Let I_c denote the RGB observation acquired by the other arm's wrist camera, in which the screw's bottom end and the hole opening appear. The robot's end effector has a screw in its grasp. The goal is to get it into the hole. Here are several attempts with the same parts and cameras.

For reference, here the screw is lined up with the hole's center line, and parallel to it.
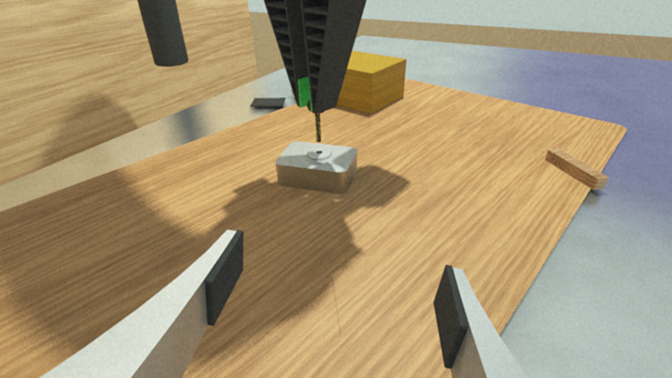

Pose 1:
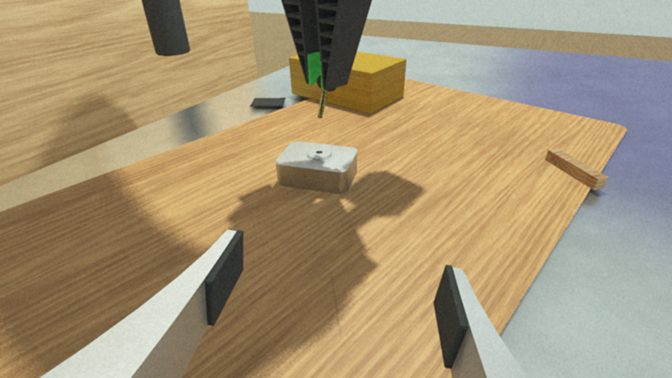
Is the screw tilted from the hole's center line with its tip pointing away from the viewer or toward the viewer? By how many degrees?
13° away
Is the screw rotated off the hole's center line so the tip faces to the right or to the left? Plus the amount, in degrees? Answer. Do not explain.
13° left
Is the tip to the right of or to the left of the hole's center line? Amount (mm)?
1.4 mm right
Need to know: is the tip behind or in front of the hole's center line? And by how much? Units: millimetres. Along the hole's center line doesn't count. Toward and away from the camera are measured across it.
2.9 mm behind

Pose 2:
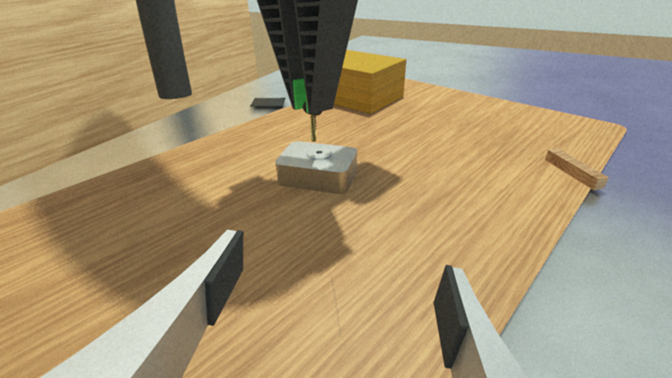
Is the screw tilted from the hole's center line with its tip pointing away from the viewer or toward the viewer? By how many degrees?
11° away
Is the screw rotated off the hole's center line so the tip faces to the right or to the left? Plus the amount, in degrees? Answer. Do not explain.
2° left
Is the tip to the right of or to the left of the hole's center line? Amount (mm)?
3.5 mm left
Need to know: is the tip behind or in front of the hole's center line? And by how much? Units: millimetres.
2.2 mm in front

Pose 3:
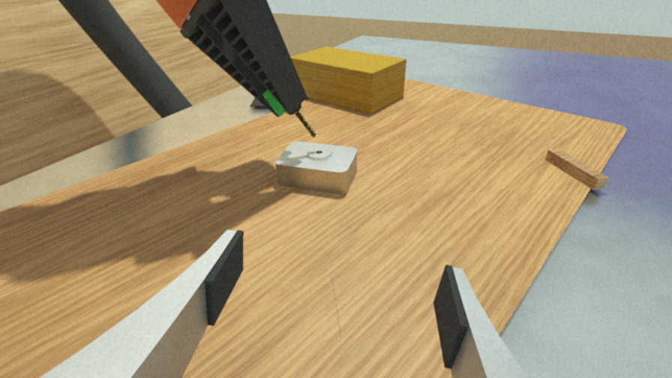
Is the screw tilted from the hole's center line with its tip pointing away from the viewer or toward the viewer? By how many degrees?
6° toward
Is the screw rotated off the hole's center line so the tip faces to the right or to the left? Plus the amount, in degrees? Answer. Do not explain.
33° right
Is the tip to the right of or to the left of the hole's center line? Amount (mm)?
2.5 mm left
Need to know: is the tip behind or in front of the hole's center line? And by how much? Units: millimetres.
3.4 mm behind

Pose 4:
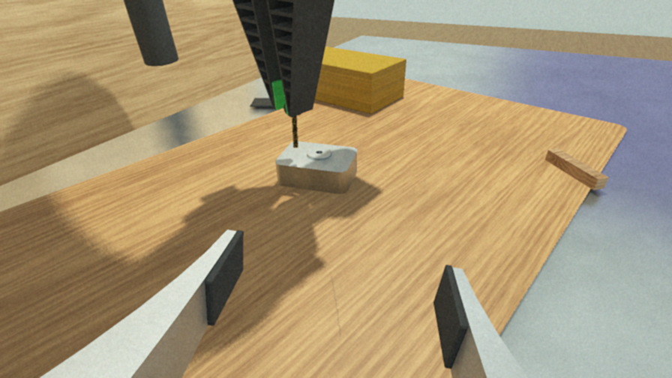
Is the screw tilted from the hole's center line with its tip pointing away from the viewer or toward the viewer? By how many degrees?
14° toward
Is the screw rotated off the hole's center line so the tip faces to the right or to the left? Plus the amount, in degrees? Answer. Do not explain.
1° left
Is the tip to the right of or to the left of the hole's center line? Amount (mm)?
16.3 mm left
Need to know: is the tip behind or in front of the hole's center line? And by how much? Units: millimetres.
10.7 mm in front

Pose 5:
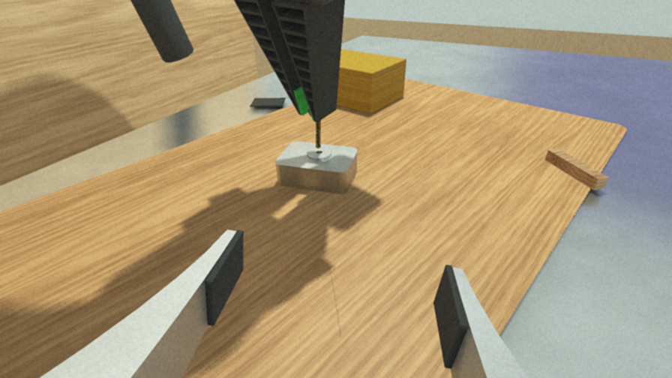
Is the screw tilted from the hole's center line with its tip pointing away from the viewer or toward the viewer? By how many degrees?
4° toward
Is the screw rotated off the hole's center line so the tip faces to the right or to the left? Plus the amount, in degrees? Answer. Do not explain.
3° left
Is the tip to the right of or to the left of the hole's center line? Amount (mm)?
0.7 mm left
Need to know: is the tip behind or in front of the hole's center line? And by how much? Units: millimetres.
1.4 mm in front

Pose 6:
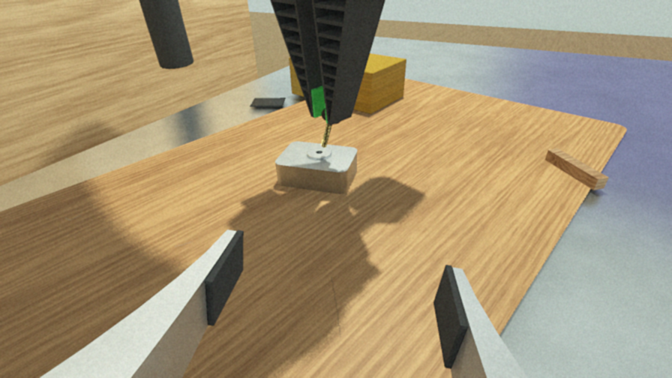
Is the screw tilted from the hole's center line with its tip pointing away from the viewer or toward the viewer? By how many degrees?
15° away
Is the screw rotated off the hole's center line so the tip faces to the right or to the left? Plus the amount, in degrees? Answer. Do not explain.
13° left
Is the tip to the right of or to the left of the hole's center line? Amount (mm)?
3.5 mm right
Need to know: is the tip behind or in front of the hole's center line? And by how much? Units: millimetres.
5.2 mm in front

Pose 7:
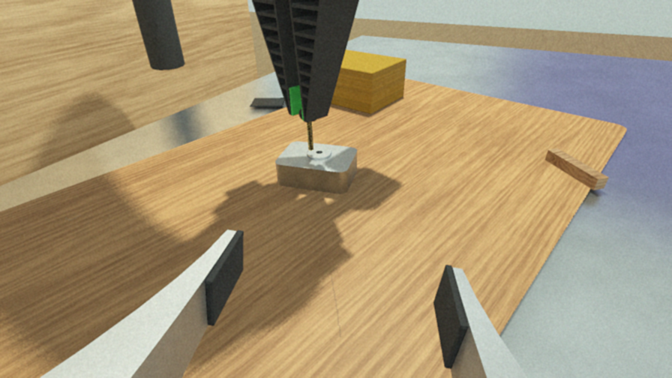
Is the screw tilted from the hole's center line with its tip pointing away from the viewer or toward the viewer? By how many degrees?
0°
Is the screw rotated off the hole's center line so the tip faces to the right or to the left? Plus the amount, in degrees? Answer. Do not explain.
0°
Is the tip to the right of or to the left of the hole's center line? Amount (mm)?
5.8 mm left
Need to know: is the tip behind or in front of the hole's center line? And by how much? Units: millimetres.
3.8 mm in front
